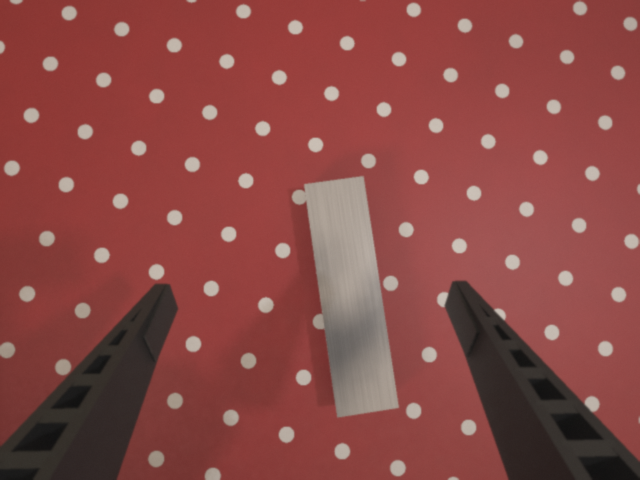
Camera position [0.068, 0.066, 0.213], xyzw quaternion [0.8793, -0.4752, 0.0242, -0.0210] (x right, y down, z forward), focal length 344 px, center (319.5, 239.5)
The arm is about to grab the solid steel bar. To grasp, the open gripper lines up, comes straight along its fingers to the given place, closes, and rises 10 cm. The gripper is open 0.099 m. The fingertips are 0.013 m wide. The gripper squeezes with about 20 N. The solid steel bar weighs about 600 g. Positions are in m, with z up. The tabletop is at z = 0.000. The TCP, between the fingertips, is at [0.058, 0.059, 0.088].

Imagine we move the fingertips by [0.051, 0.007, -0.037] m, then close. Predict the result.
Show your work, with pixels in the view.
Open fingertips: [255, 189] and [461, 189]
Their height above the table: 0.051 m
Way in: clear.
Between the pads: nothing. They close 0.047 m to the side of it.
Answer: The fingers miss it, and close on air.

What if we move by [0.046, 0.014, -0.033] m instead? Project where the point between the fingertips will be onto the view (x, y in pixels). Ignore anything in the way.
[341, 187]

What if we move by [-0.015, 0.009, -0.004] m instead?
[269, 315]
